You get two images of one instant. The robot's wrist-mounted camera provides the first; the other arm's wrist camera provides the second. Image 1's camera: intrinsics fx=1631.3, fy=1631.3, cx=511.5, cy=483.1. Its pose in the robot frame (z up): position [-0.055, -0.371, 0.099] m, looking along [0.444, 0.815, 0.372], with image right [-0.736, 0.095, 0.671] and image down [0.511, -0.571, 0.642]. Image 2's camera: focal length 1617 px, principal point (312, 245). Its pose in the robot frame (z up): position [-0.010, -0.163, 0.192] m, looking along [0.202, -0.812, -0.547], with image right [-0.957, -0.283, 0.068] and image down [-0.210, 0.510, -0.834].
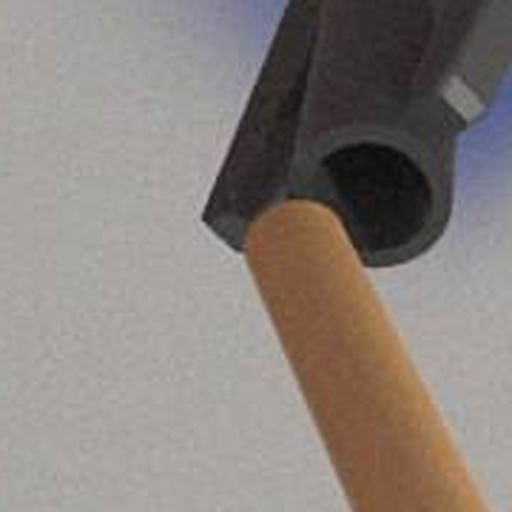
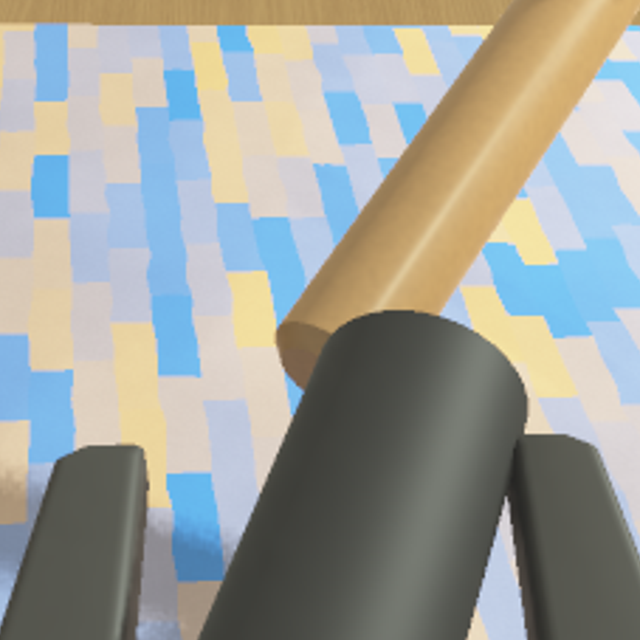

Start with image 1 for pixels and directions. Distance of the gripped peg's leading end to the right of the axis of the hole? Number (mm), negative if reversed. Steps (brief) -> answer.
Tip at (290, 238), hole at (369, 198)
Gap along the axis ≈ 1.2 mm
Pushed straight in, it lands at (292, 230)
Its miss has a component of 71.6 px left
Scale that way ≈ 11.83 px/mm
Offset = 71.6 / 11.83 = 6.1 mm
=> -6.1
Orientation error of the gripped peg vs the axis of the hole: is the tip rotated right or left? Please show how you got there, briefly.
Tip at (290, 238)
30 mm back along its center line: (391, 450)
If it were straight, that would be at (246, 464)
The difference has a component of 140.1 px right
At about 14.0 px/mm, that's 140.1 / 14.0 = 10.0 mm
Its tail end leans asin(10.0 / 30) = 19° that way, so its tip points left
=> left
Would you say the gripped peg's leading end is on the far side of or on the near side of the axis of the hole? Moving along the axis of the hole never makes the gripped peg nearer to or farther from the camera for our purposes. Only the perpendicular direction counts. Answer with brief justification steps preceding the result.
Image 1: tip at (290, 238), hole at (369, 198)
Image 2: tip at (319, 379), hole at (421, 392)
Let g be the gap along the axis, d the offset away from image 1's camera, and s the offset to the right in image 1
s ≈ -6.1 mm
In image 1 it looks 4.3 mm out along the axis: 0.52 g + 0.85 d + 0.04 s = 4.3
In image 2 it looks -6.7 mm across the axis (right is positive): -0.9 d + 0.44 s = -6.7
Solving: g = 1.4 mm, d = 4.5 mm
=> far side
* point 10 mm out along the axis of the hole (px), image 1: (361, 263)
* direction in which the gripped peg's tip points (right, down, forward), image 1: [-0.34, -0.62, 0.71]
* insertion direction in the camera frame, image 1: [0.00, -0.65, 0.76]
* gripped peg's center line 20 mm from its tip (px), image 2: (459, 175)
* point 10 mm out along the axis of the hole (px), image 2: (456, 293)
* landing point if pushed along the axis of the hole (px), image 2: (314, 391)
